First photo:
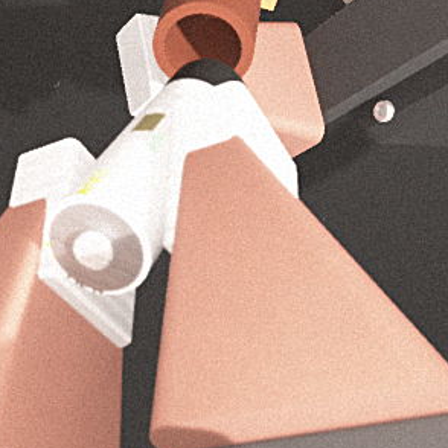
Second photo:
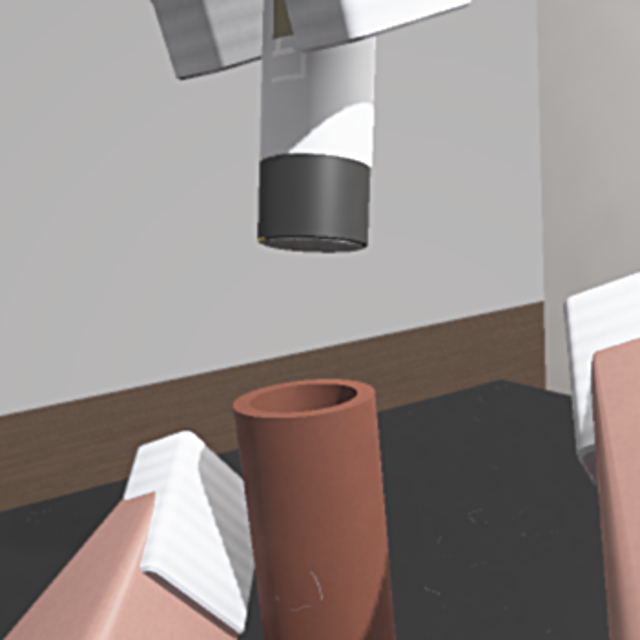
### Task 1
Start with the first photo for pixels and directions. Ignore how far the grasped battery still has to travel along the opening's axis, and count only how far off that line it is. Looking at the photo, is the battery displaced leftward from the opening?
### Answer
No
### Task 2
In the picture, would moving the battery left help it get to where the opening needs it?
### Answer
Yes
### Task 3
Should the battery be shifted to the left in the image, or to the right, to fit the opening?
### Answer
It should be shifted to the left.
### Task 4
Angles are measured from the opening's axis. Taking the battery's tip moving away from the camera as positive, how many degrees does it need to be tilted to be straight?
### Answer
-9°
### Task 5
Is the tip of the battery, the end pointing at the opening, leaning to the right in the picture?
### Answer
Yes
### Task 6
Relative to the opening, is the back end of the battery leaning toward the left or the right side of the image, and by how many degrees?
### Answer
Toward the left side, 12 degrees
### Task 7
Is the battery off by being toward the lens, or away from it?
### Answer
Toward the lens, 3 mm.
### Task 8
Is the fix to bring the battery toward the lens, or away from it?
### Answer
Away from the lens, 3 mm.
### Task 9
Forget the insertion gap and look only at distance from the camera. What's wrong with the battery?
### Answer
Too close to the camera.
